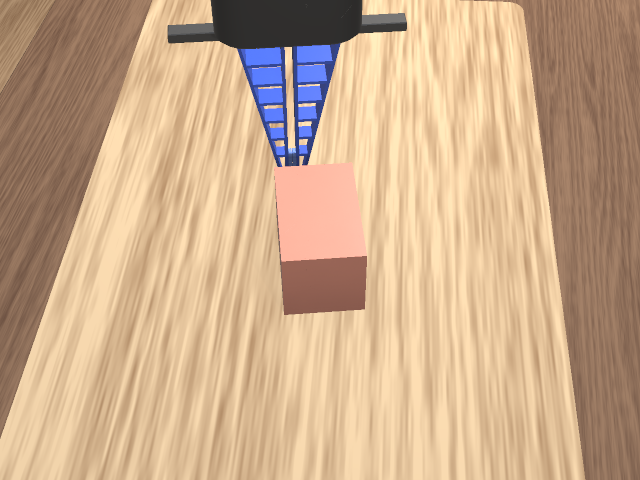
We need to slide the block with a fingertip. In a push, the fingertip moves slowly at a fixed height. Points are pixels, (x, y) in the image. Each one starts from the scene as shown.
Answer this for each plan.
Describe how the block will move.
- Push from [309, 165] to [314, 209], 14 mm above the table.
It slides along with almost no turn.
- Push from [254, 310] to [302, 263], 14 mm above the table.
It slides, and turns counterclockwise by about 20° (seen from above).
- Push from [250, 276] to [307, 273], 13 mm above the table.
It slides, and turns counterclockwise by about 25° (seen from above).
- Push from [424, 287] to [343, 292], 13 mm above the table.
It slides, and turns clockwise by about 25° (seen from above).
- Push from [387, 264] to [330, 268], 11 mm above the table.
It slides, and turns clockwise by about 25° (seen from above).
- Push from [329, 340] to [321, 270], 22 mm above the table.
It slides along with almost no turn.
